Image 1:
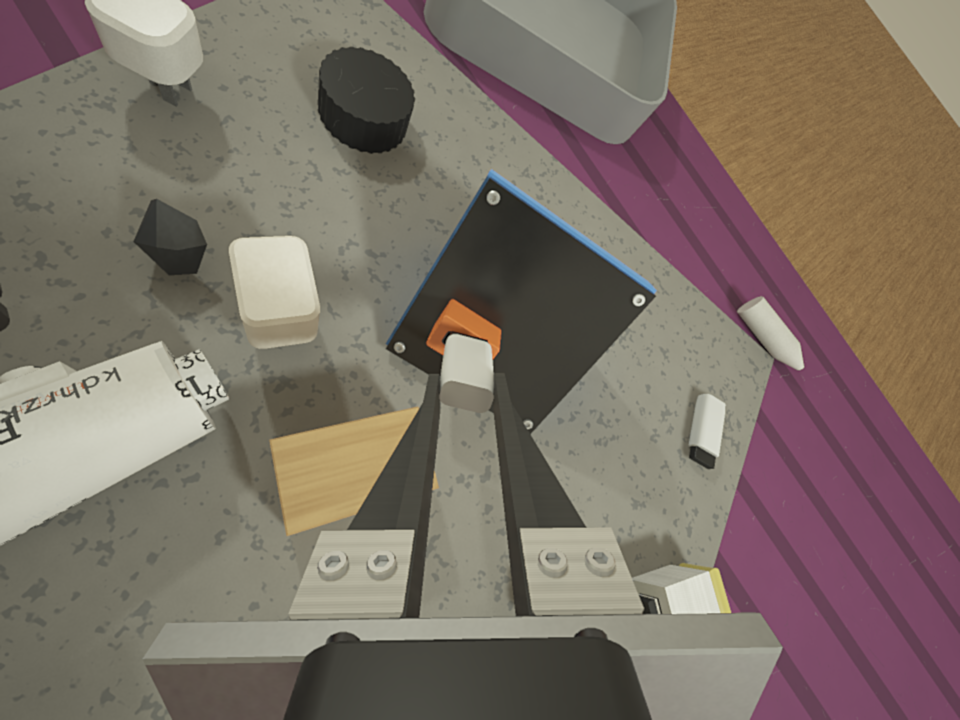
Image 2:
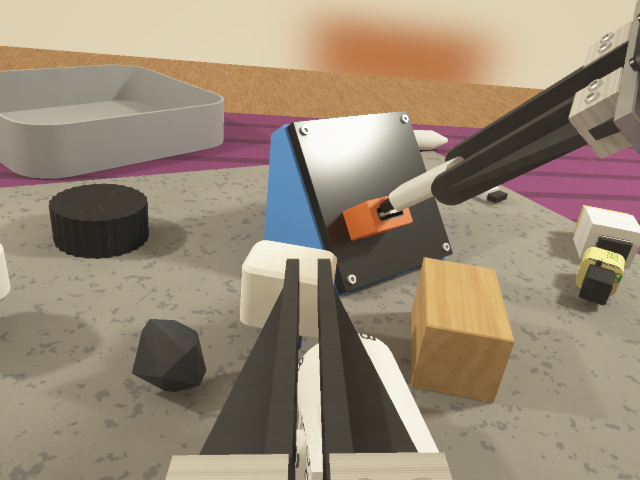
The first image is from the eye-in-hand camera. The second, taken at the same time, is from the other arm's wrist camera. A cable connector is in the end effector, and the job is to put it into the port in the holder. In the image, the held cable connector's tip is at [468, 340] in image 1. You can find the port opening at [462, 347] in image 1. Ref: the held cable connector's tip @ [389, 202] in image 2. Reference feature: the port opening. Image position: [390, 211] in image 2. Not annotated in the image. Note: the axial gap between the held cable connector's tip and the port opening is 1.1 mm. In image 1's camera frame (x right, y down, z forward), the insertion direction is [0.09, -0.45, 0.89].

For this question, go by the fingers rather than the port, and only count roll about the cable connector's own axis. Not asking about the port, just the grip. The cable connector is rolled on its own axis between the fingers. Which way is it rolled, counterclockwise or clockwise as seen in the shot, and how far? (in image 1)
Clockwise, 15°
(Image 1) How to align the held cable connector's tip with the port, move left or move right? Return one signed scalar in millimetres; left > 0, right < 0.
2
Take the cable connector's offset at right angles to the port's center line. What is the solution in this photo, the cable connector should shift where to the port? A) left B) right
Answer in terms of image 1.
A
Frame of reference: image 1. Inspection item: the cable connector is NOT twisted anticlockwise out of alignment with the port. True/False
False
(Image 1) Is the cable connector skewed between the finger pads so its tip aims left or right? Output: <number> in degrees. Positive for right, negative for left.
1
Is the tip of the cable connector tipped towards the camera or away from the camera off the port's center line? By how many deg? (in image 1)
away, 1°
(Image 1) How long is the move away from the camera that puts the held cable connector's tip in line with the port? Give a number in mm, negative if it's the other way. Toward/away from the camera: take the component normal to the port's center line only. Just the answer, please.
4
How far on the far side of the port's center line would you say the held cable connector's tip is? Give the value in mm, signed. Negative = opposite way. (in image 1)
-4
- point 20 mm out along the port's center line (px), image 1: [456, 369]
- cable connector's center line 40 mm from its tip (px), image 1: [466, 389]
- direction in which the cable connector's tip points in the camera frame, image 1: [0.00, -0.45, 0.89]
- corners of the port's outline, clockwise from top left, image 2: [377, 209], [400, 203], [403, 214], [380, 220]
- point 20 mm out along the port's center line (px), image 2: [417, 201]
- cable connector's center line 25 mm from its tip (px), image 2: [425, 185]
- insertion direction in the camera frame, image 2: [-0.55, 0.21, 0.81]
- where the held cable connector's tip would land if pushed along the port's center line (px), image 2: [388, 203]
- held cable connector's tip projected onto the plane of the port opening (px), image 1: [468, 339]
